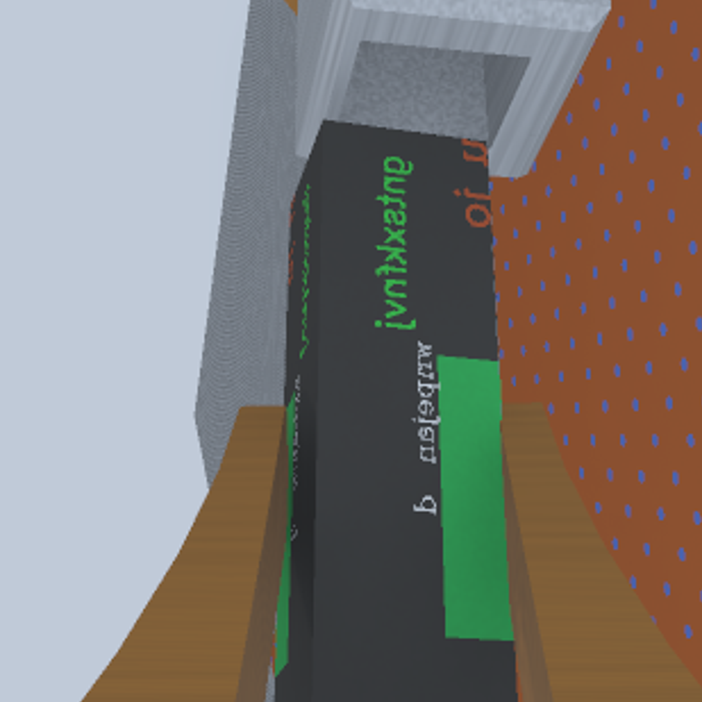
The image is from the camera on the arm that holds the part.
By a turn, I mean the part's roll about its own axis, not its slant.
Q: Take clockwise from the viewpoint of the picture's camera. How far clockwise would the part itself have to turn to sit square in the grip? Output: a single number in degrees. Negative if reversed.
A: -15
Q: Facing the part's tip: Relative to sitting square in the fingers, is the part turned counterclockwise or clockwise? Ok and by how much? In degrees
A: Counterclockwise, 15°
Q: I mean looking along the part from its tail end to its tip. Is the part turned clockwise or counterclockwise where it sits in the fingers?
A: Clockwise
